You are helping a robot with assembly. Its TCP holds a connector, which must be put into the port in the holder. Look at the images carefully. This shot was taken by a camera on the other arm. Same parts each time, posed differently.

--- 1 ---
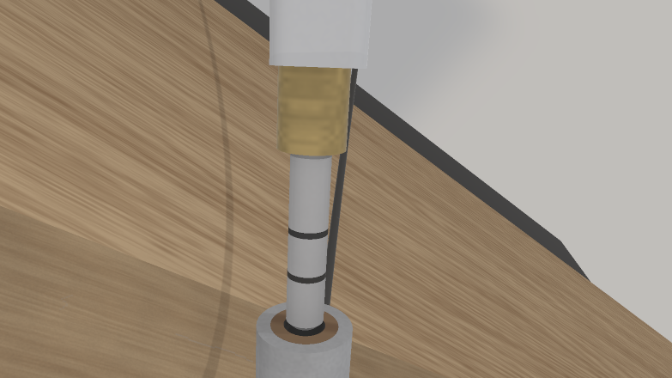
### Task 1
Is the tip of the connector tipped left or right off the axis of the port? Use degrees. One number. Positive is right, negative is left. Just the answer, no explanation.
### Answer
0
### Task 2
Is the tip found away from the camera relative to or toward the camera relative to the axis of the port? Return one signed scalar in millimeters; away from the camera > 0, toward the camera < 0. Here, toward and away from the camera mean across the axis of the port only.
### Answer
0
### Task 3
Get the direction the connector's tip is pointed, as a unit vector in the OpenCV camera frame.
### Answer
[-0.03, 0.96, 0.29]

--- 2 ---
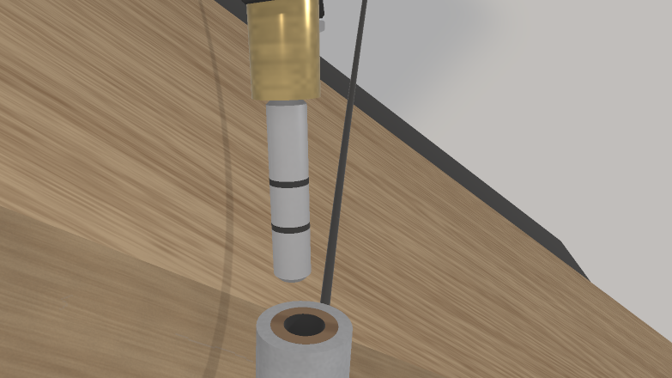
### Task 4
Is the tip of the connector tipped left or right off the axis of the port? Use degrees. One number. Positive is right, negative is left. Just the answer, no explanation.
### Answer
3
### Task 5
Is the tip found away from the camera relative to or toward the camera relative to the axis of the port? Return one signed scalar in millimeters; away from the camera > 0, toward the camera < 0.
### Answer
3
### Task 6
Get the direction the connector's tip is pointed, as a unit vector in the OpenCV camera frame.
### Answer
[0.03, 0.96, 0.28]

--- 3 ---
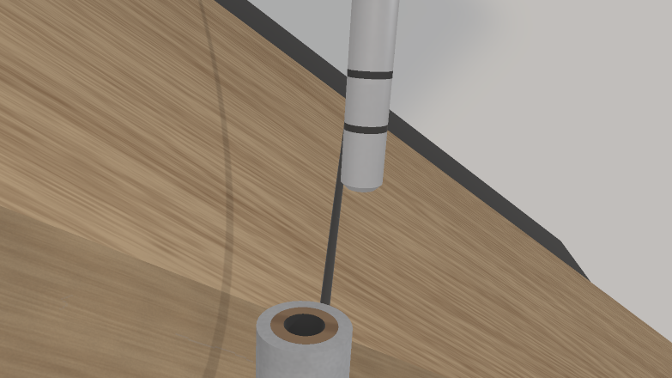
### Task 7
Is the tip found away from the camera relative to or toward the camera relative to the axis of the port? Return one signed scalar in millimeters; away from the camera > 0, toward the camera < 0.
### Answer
0
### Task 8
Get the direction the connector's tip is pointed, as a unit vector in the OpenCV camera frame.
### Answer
[-0.03, 0.94, 0.34]

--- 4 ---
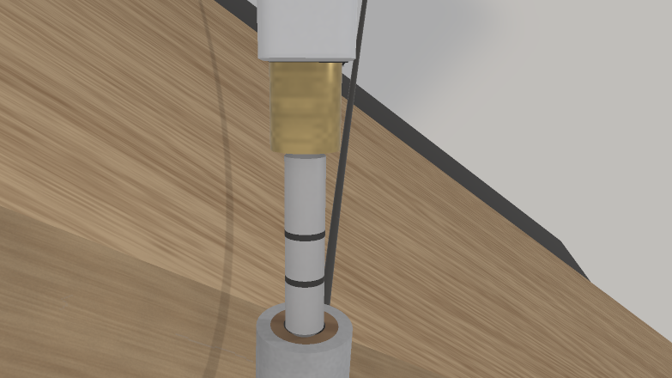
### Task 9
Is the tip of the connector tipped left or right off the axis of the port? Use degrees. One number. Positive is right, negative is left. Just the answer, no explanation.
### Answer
2
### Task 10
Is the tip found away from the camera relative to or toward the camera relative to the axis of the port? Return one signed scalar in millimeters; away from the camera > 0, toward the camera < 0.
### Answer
-2
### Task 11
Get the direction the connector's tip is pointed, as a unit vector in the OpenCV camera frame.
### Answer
[0.00, 0.97, 0.23]

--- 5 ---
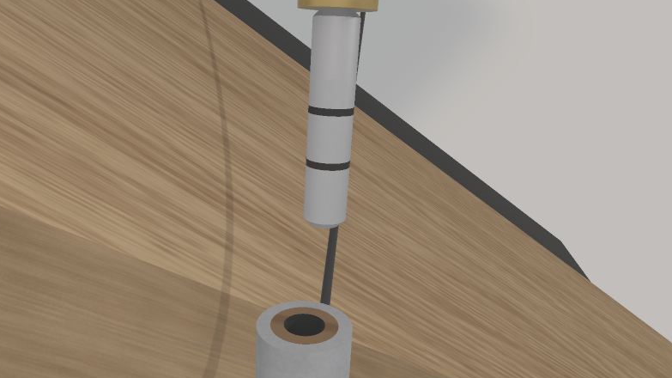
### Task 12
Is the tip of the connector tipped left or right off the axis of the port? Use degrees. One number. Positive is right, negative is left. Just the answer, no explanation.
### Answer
-1
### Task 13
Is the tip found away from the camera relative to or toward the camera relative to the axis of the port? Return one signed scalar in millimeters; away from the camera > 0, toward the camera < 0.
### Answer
-3
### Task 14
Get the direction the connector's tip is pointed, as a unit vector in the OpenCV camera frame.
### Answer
[-0.04, 0.95, 0.32]

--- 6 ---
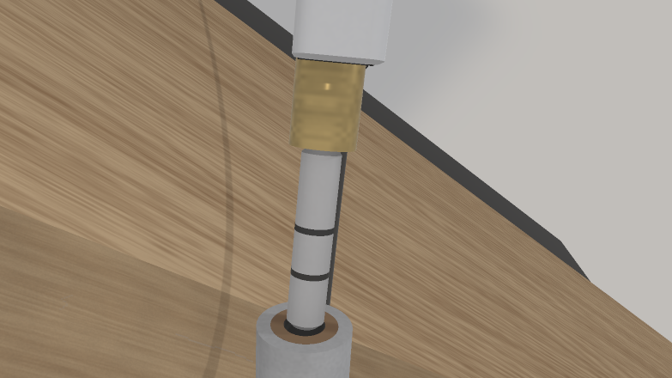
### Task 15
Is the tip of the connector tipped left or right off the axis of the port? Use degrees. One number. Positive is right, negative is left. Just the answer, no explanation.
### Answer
-3
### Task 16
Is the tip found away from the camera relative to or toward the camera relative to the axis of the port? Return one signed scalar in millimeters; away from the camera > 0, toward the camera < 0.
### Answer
0
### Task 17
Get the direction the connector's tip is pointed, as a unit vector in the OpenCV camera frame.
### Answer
[-0.09, 0.97, 0.22]

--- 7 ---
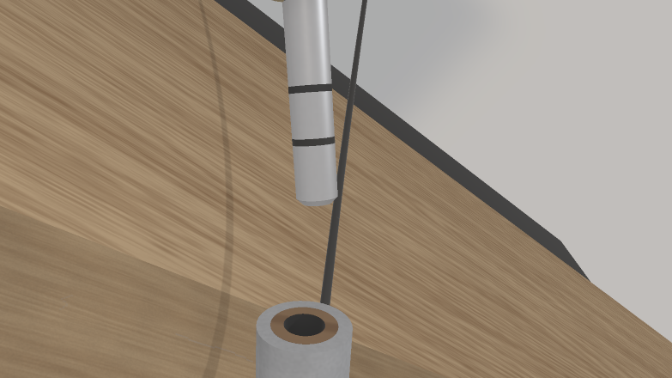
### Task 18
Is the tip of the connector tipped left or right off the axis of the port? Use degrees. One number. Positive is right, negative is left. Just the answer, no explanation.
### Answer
6
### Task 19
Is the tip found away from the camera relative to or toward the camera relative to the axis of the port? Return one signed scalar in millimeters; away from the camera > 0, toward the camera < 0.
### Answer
-2
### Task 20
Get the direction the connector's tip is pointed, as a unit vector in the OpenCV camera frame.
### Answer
[0.07, 0.98, 0.20]
